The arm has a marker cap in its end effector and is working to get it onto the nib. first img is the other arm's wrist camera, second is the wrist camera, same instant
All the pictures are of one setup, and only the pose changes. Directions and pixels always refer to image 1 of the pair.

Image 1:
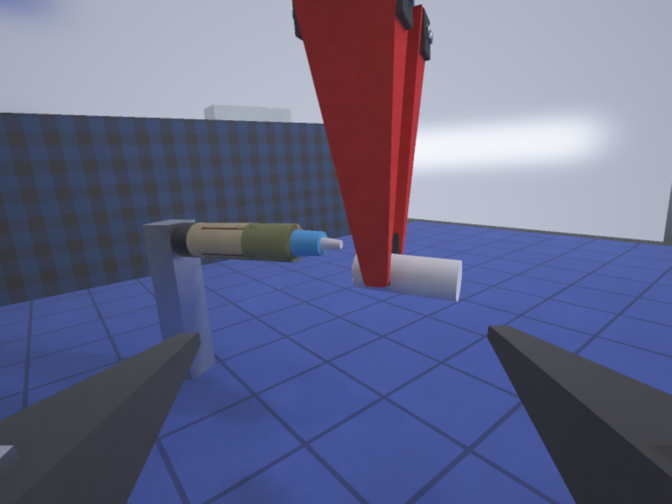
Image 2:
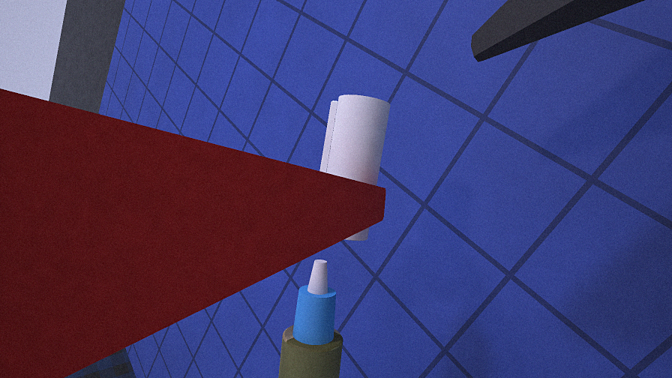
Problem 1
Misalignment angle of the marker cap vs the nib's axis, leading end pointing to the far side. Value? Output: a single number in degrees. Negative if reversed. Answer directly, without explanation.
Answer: 1
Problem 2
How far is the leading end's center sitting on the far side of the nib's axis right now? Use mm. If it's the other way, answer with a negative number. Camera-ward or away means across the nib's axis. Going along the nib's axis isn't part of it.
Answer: 5
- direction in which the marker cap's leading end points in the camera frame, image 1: [-0.91, -0.09, 0.40]

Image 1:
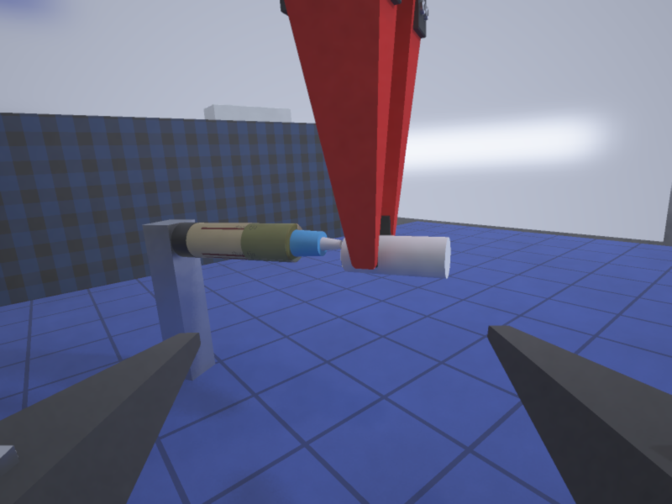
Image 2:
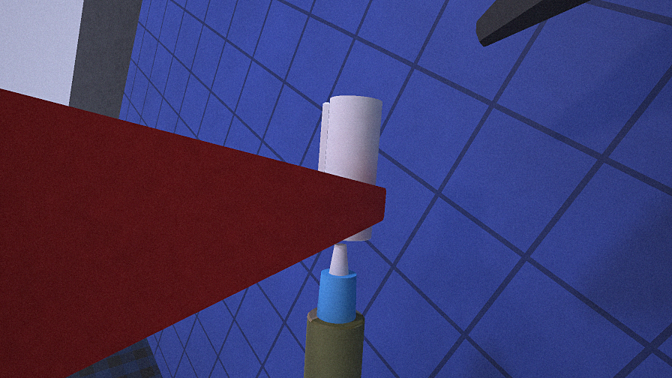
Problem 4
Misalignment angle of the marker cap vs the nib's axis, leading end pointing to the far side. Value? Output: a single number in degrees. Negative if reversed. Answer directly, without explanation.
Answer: 1
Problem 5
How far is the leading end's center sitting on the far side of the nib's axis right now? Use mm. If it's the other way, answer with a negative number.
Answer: 3
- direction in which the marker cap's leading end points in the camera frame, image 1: [-0.92, -0.04, 0.40]

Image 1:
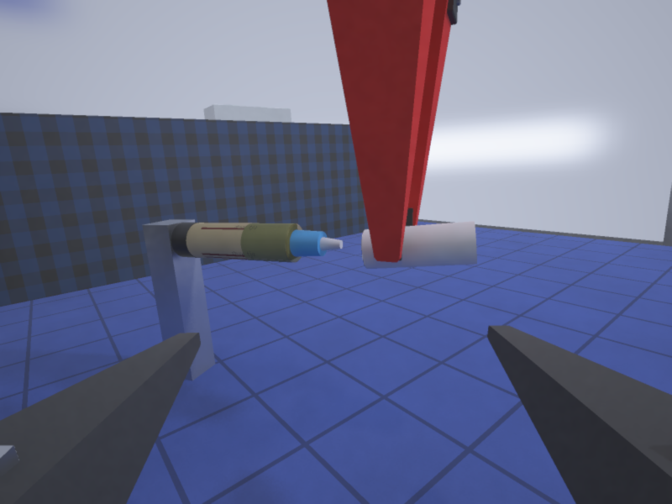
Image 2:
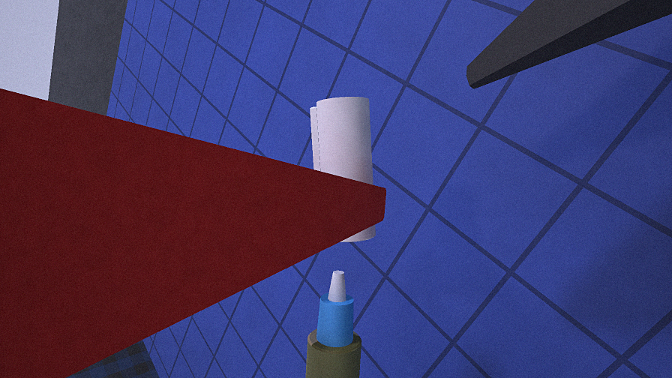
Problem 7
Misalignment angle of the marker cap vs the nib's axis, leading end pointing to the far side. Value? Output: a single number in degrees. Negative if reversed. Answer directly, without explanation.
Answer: -4
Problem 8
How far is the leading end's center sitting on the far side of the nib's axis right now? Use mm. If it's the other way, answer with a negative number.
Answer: -3
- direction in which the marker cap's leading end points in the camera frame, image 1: [-0.95, 0.06, 0.32]

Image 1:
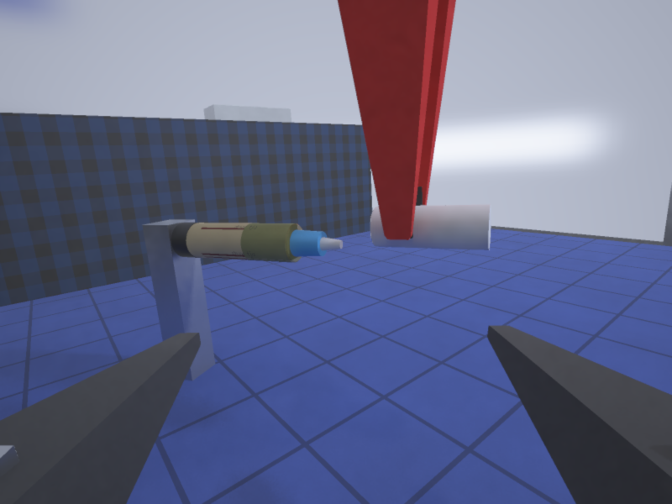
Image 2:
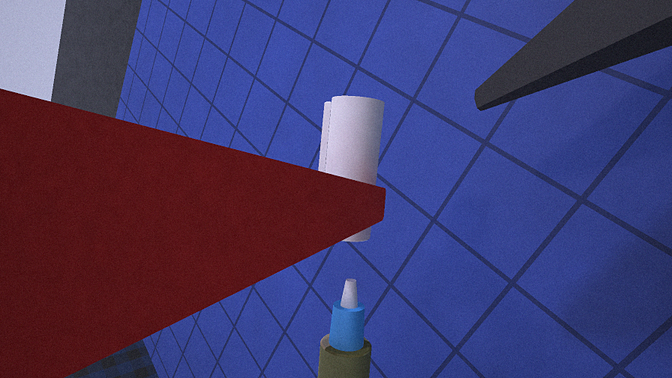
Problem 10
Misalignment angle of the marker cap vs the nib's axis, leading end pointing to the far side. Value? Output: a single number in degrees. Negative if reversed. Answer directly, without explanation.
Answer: 2
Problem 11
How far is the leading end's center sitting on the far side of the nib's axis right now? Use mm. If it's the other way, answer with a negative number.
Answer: -4
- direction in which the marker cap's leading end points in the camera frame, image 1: [-0.91, -0.03, 0.42]

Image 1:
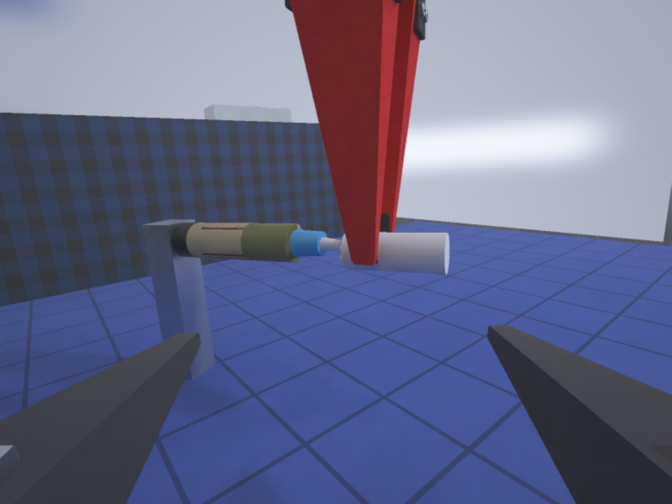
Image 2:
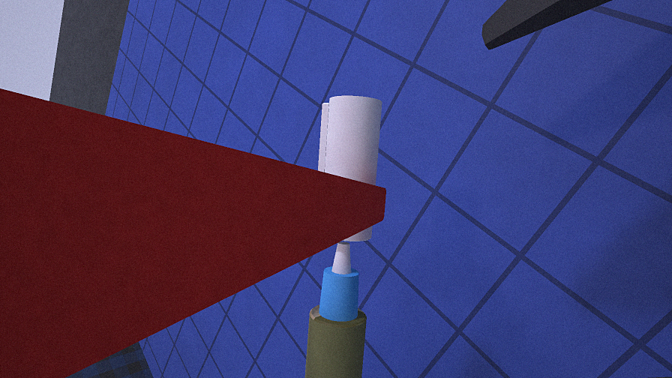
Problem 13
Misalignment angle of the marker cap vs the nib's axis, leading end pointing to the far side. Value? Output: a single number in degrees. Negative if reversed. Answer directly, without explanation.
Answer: 0
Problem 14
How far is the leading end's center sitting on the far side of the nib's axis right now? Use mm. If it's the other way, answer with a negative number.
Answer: 3
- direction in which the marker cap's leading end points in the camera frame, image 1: [-0.92, -0.03, 0.39]
